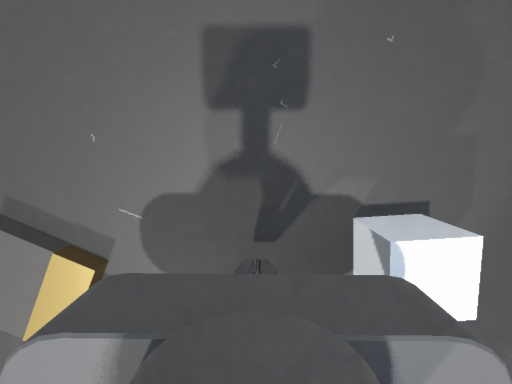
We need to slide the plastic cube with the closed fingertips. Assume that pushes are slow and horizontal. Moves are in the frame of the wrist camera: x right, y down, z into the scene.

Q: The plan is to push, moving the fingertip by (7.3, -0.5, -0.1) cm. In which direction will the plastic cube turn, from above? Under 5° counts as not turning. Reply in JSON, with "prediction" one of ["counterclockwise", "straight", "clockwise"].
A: {"prediction": "straight"}
